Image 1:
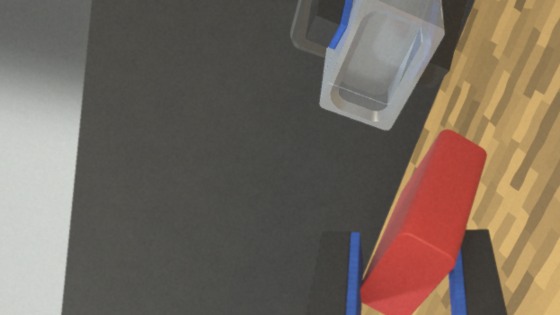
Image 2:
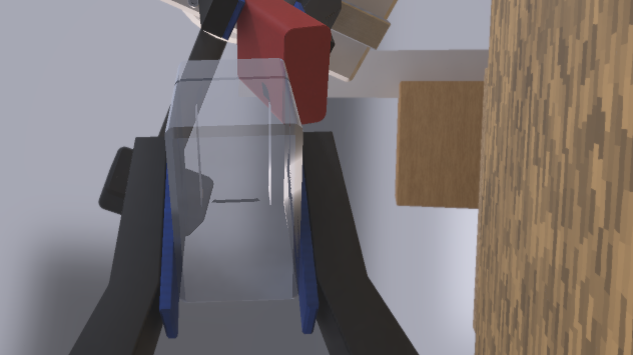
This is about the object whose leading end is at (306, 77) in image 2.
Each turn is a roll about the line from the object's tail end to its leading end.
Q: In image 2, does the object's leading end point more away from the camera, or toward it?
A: Toward

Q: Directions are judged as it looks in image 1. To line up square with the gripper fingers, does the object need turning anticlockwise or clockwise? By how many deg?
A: Anticlockwise, 26.1°

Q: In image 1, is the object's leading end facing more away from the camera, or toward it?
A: Away

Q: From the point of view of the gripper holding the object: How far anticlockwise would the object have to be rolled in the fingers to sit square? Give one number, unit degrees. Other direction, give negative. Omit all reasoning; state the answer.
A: +26.1
